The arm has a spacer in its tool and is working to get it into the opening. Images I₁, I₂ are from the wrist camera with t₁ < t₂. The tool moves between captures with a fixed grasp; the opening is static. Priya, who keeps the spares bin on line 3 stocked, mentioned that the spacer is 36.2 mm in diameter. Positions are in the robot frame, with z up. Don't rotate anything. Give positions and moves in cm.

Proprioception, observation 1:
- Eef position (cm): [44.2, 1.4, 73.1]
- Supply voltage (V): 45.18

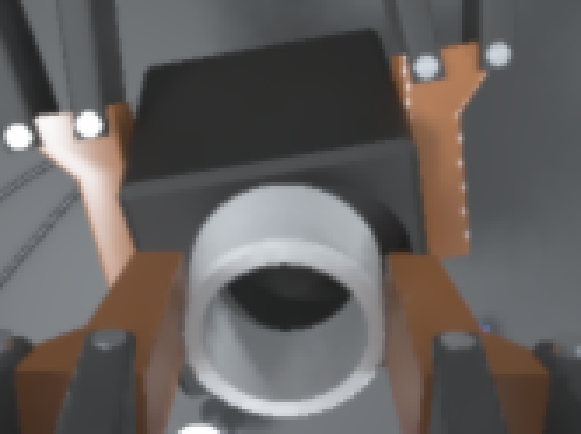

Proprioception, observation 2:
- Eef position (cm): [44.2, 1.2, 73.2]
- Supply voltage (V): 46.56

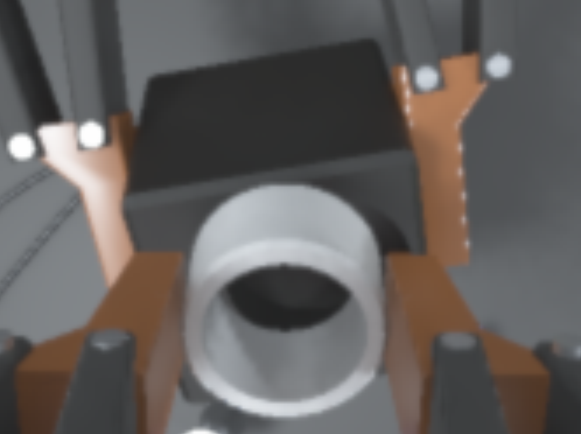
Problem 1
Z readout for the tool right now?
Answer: 73.2 cm
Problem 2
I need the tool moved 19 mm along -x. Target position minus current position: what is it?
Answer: [-1.9, 0.0, 0.0]
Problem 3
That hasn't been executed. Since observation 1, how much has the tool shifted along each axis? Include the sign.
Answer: [0.0, -0.2, 0.1]
